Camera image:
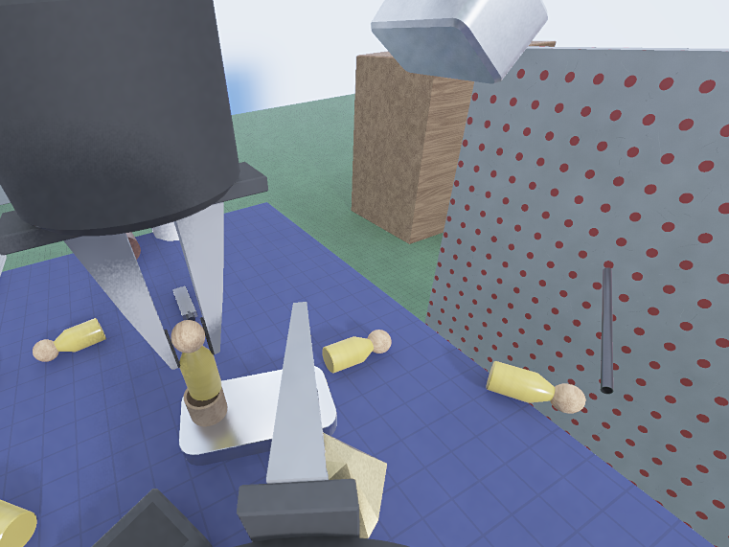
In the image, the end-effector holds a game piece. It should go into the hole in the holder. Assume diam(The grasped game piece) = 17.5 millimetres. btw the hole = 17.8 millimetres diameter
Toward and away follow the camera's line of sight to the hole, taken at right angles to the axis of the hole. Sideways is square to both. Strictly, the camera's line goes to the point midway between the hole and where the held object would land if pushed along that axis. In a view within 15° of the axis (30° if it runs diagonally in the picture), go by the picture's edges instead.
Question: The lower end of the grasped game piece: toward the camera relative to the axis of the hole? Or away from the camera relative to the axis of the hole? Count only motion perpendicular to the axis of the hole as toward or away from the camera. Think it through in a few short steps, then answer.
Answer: Lower end at (205, 388), hole at (203, 393)
Gap along the axis ≈ 0.2 mm
Pushed straight in, it lands at (206, 388)
Its miss has a component of 3.6 px away from the camera
Scale that way ≈ 1.37 px/mm
Offset = 3.6 / 1.37 = 2.6 mm
Answer: Away
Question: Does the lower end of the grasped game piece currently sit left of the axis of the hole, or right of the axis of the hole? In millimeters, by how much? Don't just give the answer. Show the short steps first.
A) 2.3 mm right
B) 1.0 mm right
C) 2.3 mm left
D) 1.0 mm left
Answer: Lower end at (205, 388), hole at (203, 393)
Gap along the axis ≈ 0.2 mm
Pushed straight in, it lands at (206, 388)
Its miss has a component of 4.4 px right
Scale that way ≈ 1.93 px/mm
Offset = 4.4 / 1.93 = 2.3 mm
Answer: A
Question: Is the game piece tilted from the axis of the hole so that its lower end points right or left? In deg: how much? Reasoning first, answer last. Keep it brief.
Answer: Lower end at (205, 388)
30 mm back along its center line: (192, 348)
If it were straight, that would be at (192, 348)
The difference has a component of 0.0 px right
At about 2.12 px/mm, that's 0.0 / 2.12 = 0.0 mm
Its rear end leans asin(0.0 / 30) = 0° that way
Answer: 0°
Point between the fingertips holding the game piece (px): (195, 358)
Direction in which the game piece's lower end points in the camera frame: [0.07, 0.77, 0.63]
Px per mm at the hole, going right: 1.9
